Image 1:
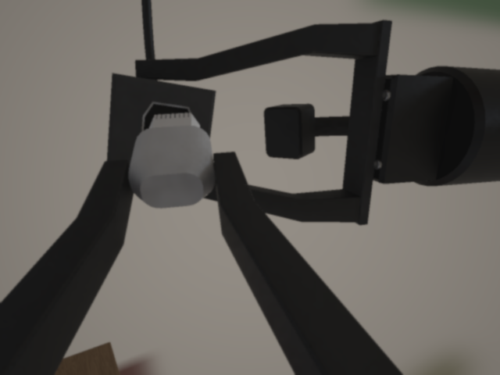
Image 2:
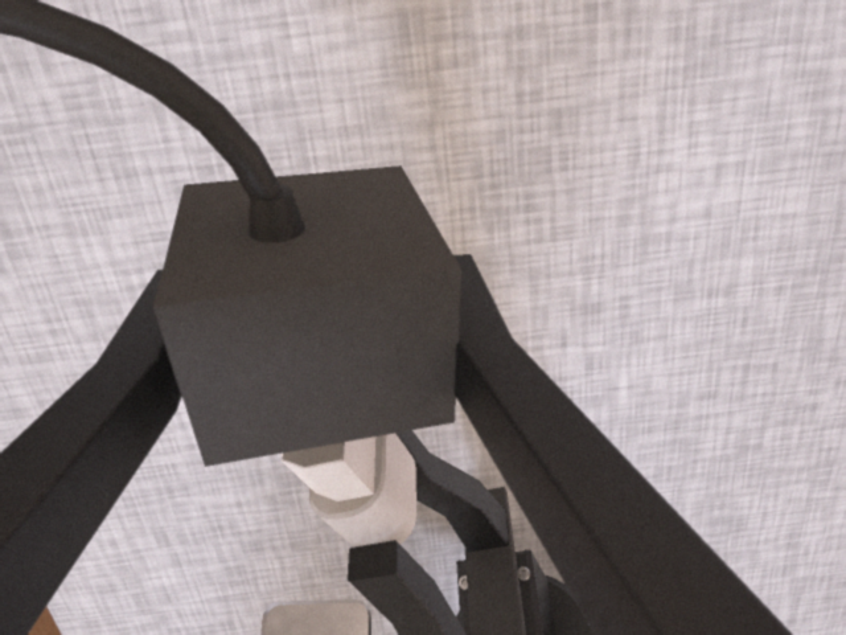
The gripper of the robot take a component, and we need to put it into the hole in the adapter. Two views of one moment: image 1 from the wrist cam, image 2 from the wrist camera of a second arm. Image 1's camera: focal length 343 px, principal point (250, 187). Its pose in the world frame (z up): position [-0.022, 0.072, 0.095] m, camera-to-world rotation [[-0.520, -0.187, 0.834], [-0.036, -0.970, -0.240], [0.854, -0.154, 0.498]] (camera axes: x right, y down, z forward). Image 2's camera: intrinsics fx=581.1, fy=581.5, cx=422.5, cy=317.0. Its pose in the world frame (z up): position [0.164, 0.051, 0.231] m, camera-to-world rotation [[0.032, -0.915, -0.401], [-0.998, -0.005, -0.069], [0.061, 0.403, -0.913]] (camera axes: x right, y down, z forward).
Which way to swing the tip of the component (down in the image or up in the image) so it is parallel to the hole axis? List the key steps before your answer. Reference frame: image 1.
Tip at (175, 129)
30 mm back along its center line: (173, 174)
If it were straight, that would be at (190, 140)
The difference has a component of 34.7 px down in the image
At about 3.35 px/mm, that's 34.7 / 3.35 = 10.4 mm
Its back end leans asin(10.4 / 30) = 20° that way, so its tip points up in the image
So: Down
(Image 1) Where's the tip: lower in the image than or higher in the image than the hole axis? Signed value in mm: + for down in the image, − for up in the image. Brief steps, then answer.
Tip at (175, 129), hole at (169, 123)
Gap along the axis ≈ 9.5 mm
Pushed straight in, it lands at (171, 126)
Its miss has a component of 3.9 px down in the image
Scale that way ≈ 2.58 px/mm
Offset = 3.9 / 2.58 = 1.5 mm
So: 1.5
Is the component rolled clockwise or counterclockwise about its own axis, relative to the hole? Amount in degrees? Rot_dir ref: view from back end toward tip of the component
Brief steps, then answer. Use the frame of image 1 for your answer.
Across its tip, its midline runs from (149, 131) to (200, 127)
Matched to the hole, that would run from (149, 125) to (199, 133)
So it's rolled about 14° counterclockwise
So: 14° counterclockwise
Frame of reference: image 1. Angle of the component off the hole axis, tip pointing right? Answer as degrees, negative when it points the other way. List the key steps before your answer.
Tip at (175, 129)
30 mm back along its center line: (173, 174)
If it were straight, that would be at (190, 140)
The difference has a component of 17.9 px left
At about 3.42 px/mm, that's 17.9 / 3.42 = 5.2 mm
Its back end leans asin(5.2 / 30) = 10° that way, so its tip points right
So: 10
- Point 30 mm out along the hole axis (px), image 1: (181, 131)
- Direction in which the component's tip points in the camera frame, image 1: [-0.15, -0.58, 0.80]
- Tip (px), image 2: (315, 423)
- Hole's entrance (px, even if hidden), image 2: (301, 382)
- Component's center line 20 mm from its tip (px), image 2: (359, 471)
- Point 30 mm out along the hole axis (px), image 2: (319, 491)
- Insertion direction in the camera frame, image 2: [0.00, -0.82, -0.57]
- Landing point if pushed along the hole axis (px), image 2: (309, 385)
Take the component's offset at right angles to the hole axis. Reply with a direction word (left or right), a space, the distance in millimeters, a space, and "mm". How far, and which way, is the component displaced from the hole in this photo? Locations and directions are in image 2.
right 1.3 mm
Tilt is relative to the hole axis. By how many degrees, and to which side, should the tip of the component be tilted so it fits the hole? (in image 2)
22° to the right
